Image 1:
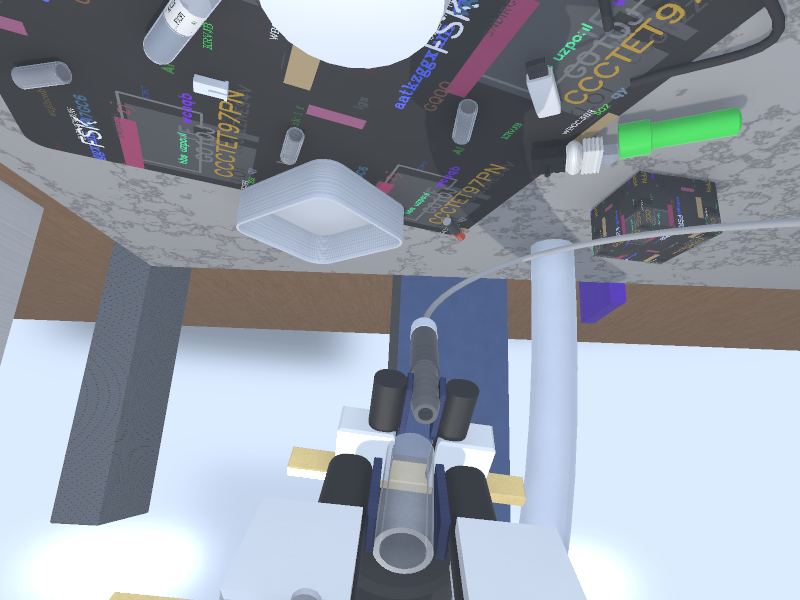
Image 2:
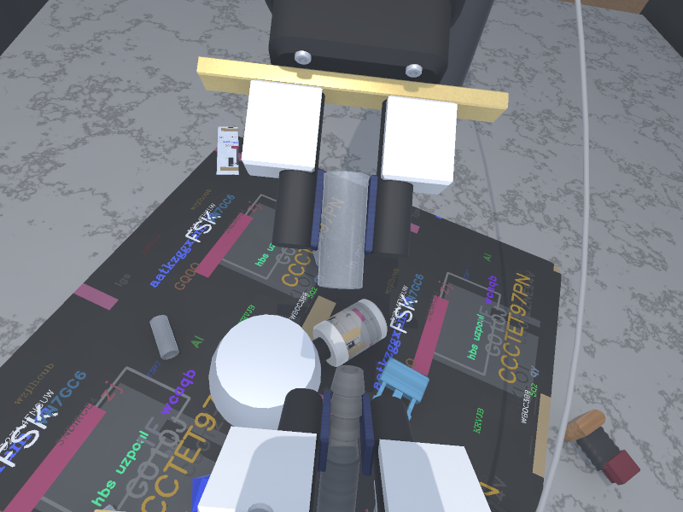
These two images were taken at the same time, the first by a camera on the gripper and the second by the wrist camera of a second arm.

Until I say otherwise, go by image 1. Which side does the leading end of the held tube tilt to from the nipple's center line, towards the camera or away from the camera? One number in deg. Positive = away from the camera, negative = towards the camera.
1

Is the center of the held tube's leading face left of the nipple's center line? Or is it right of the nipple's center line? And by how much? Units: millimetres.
Left, 4.8 mm

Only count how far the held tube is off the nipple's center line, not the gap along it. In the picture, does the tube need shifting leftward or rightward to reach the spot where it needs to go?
It needs shifting rightward.

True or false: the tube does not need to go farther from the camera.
False

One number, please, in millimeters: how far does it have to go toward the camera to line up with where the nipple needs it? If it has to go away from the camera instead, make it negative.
-4.4 mm
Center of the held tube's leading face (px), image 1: (410, 452)
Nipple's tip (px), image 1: (425, 414)
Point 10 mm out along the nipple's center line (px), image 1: (426, 432)
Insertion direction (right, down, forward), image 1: [0.03, -0.38, 0.92]
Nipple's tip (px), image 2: (349, 369)
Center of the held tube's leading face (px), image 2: (339, 286)
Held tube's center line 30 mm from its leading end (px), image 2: (345, 190)
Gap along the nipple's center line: 24.8 mm
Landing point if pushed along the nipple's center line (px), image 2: (332, 364)
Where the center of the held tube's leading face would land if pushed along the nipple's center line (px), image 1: (411, 403)

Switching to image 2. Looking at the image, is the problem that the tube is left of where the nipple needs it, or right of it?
It's left of it.

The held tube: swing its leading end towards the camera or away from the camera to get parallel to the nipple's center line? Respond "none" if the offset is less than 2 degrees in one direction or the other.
none
